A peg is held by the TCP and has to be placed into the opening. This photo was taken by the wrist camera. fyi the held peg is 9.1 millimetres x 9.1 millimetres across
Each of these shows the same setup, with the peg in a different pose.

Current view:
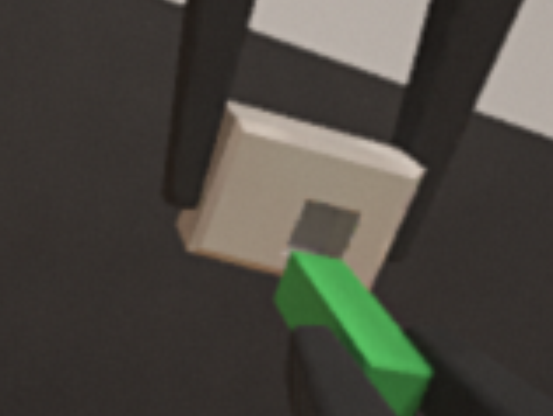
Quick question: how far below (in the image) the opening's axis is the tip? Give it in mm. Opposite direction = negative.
4.0
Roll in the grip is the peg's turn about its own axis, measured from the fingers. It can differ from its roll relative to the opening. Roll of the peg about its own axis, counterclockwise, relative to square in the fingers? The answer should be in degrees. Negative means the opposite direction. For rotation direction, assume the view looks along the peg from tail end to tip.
-11
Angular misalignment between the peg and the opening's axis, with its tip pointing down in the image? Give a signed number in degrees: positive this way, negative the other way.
0
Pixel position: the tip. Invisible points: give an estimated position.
[307, 279]
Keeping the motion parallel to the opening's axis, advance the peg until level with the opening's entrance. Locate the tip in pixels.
[291, 255]
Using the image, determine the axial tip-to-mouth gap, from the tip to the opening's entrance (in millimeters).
11.6 mm

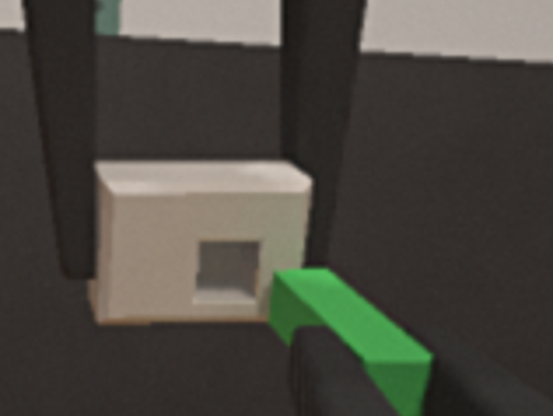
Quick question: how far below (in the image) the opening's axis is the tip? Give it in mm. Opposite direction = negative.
3.8
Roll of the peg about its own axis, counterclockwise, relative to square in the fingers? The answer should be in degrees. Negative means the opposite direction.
0
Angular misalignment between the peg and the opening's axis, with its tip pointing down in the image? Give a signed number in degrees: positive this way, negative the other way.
2
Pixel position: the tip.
[296, 295]
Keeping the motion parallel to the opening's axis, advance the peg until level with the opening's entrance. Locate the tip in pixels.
[293, 291]
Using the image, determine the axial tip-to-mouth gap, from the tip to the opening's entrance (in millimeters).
1.6 mm

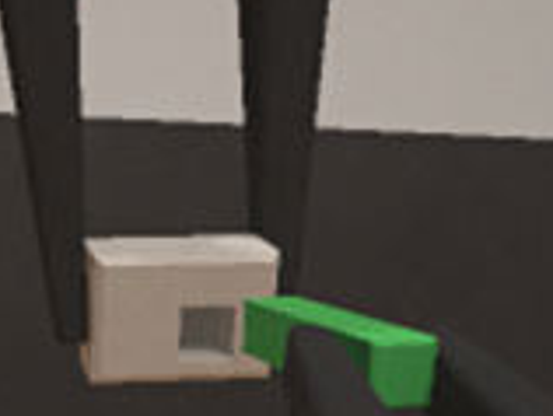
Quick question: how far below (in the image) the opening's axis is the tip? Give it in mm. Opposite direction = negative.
-6.8
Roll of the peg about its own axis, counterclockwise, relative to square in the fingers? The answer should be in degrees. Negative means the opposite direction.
1
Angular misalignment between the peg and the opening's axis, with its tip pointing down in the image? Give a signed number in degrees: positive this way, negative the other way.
7
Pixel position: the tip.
[266, 324]
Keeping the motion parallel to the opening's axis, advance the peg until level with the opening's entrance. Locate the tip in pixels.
[237, 297]
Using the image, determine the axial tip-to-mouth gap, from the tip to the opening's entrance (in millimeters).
16.8 mm

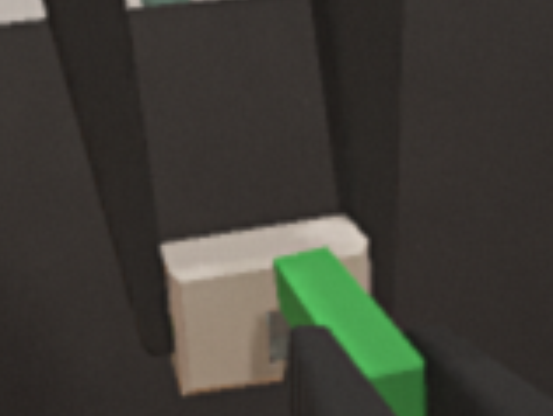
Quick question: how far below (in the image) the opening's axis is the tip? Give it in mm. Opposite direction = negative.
-13.5
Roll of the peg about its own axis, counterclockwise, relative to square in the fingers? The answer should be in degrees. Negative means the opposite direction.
13
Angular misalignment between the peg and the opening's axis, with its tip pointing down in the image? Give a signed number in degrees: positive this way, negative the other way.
-2
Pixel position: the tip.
[301, 275]
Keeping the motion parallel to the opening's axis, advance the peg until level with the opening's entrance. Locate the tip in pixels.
[292, 262]
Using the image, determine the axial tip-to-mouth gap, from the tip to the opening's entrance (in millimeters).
6.4 mm

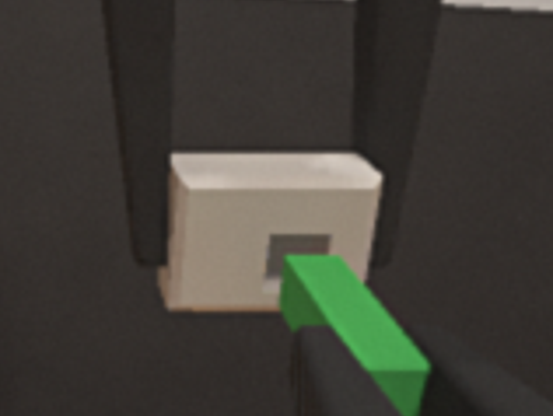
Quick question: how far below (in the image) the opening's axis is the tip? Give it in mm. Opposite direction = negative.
0.0
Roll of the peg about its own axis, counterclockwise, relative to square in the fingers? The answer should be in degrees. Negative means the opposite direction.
0
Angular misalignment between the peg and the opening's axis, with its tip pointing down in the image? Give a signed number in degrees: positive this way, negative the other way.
0
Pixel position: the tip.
[307, 279]
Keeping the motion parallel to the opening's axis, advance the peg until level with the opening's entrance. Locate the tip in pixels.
[296, 263]
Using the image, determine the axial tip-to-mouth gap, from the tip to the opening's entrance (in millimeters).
7.5 mm

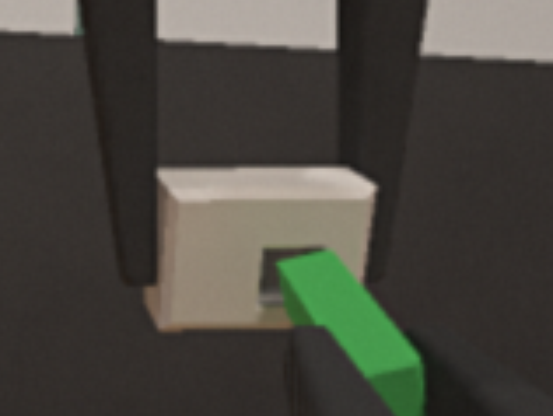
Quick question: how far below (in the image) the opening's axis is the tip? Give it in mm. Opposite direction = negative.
0.1
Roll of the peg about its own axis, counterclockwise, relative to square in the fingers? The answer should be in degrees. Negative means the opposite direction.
15
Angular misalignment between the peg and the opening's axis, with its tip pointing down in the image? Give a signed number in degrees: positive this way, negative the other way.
-3
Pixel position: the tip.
[307, 279]
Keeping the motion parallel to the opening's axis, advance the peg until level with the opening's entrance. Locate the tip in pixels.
[306, 278]
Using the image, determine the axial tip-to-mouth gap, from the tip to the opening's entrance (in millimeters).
0.6 mm

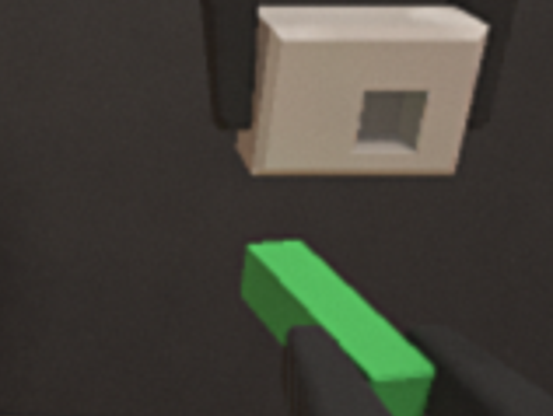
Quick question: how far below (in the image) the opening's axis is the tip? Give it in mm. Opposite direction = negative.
20.7
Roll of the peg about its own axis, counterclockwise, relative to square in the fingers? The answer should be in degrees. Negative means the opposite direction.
0
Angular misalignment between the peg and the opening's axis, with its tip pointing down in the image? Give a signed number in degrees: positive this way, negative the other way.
0
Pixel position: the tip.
[268, 266]
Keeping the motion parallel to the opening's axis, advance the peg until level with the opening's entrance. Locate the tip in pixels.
[254, 238]
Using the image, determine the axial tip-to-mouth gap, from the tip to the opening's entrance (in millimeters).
11.6 mm

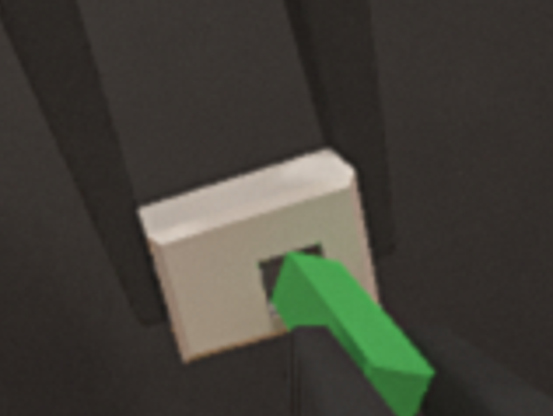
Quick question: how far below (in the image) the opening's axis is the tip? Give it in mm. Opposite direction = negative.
-0.3
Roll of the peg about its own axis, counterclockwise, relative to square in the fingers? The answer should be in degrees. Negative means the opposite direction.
-12
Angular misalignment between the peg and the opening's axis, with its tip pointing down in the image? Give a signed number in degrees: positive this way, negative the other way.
0
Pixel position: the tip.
[304, 280]
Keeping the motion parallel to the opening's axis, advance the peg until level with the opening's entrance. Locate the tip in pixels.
[303, 279]
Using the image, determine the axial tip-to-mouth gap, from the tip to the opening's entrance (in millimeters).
0.2 mm
